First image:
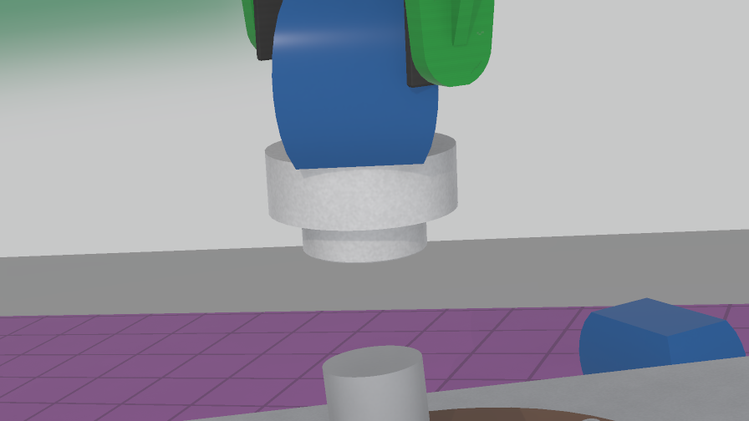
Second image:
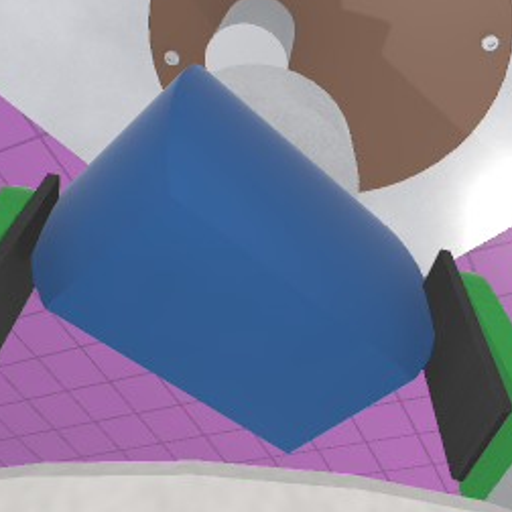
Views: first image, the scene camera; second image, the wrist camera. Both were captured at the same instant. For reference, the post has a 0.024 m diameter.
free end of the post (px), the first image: (372, 360)
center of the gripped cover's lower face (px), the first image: (365, 246)
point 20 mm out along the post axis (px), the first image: (362, 279)
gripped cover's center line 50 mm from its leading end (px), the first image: (354, 25)
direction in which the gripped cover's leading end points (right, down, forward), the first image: [0.04, 0.97, 0.24]
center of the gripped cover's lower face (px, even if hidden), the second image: (257, 131)
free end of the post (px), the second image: (245, 63)
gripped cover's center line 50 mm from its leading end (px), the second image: (242, 293)
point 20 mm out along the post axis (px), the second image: (233, 94)
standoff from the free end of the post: 30 mm
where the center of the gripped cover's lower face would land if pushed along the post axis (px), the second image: (271, 79)
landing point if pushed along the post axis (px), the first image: (380, 370)
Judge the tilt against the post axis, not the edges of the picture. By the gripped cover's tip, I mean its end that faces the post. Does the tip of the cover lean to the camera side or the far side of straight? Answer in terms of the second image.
It leans to the far side, by 2°.
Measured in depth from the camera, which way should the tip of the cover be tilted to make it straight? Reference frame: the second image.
Toward the camera
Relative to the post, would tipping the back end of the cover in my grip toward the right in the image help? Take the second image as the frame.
No
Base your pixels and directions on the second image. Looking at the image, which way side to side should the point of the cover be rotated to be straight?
Right
